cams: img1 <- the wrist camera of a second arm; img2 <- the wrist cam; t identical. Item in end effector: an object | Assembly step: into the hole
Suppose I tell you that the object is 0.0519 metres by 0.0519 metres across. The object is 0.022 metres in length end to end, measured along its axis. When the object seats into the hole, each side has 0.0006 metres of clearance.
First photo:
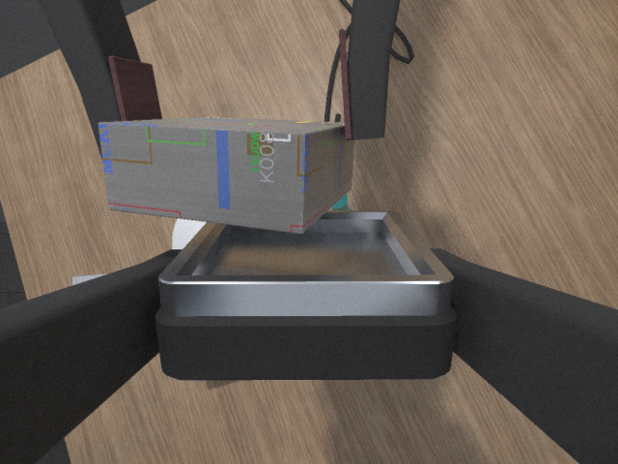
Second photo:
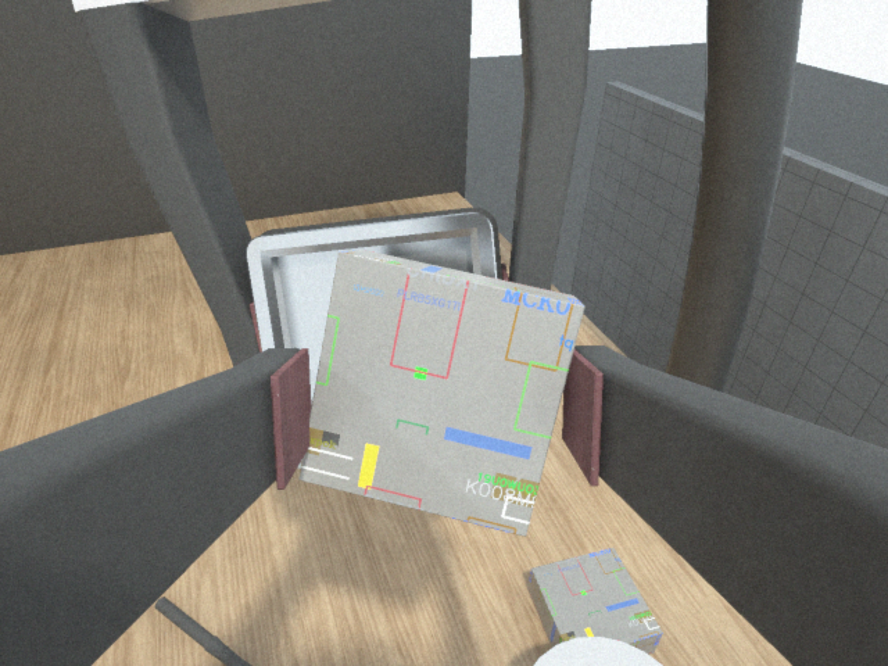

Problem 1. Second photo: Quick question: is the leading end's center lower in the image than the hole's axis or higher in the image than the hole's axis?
Lower

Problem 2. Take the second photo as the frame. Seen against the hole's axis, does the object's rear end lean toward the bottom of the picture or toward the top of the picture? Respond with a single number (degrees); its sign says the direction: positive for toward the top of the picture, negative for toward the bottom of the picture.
1

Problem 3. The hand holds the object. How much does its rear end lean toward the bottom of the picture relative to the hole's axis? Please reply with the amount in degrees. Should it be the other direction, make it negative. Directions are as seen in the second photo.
-1
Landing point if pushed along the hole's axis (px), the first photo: (248, 230)
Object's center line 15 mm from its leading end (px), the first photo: (245, 146)
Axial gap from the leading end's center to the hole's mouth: 9.7 mm
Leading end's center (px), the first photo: (246, 198)
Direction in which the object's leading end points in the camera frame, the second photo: [0.11, -0.16, 0.98]

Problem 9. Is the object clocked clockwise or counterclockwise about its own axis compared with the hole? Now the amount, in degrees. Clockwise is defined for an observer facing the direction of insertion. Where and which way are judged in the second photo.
18° clockwise
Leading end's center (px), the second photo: (444, 374)
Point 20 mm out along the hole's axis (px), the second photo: (364, 365)
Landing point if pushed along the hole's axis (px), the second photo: (447, 365)

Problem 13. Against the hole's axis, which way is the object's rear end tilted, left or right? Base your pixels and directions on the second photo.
Left

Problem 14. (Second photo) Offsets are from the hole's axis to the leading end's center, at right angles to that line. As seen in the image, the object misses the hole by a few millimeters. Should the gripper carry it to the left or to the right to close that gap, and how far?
To the left, 18.1 mm

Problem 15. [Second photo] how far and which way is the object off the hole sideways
18.1 mm right
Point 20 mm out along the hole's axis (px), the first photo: (306, 166)
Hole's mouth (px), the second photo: (379, 347)
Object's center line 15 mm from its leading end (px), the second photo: (437, 390)

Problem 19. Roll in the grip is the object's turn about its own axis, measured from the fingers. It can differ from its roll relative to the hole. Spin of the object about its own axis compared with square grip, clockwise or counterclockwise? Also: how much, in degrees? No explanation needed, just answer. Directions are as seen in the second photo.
12° clockwise
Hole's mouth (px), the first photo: (306, 236)
